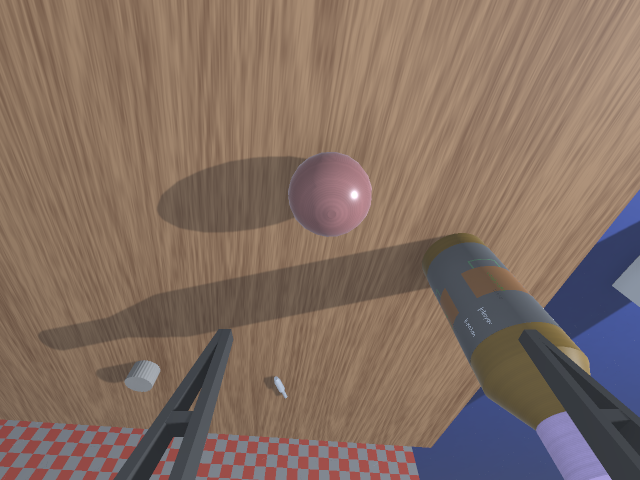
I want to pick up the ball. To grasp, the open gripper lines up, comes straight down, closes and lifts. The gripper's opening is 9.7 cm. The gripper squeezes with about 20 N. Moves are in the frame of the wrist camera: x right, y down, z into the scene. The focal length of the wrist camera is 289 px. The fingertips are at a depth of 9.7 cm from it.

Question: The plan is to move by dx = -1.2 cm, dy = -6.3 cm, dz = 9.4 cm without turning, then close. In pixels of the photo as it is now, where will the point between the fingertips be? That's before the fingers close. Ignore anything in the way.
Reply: (331, 191)

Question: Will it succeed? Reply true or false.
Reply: true
